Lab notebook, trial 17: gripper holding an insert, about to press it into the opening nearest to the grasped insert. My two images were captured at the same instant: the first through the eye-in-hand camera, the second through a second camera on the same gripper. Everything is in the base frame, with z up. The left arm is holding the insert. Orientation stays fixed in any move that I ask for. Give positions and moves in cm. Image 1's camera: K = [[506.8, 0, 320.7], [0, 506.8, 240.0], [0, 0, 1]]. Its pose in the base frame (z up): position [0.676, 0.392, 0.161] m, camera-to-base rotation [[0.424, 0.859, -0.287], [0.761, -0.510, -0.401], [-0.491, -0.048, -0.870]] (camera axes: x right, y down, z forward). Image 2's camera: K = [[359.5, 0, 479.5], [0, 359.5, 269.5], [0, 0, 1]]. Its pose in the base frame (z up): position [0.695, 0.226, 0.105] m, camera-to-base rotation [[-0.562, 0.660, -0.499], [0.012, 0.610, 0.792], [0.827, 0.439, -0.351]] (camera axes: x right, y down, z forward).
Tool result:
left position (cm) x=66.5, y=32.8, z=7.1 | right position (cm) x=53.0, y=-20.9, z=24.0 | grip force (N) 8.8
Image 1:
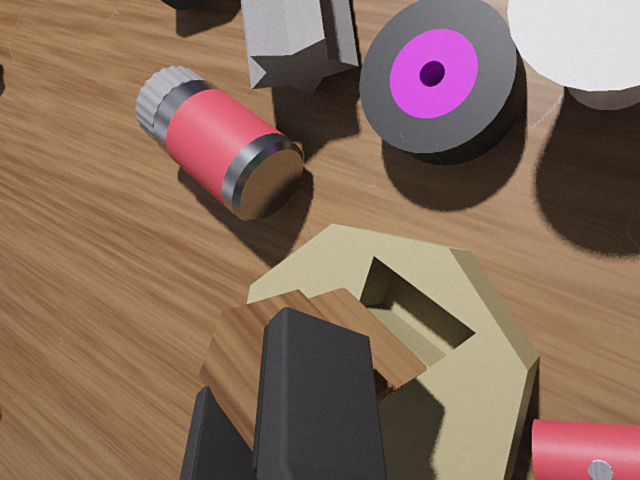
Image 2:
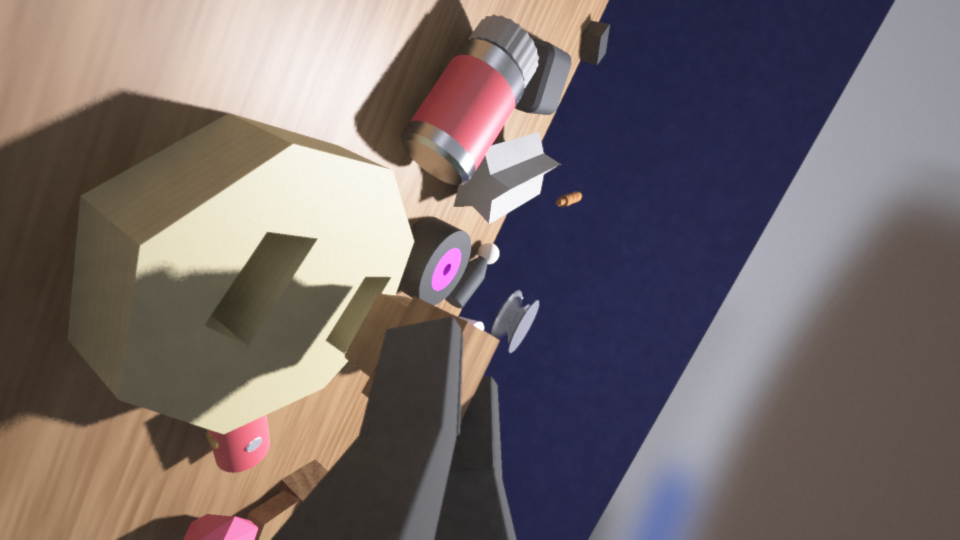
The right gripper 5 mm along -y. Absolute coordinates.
x=53.0, y=-21.4, z=24.0
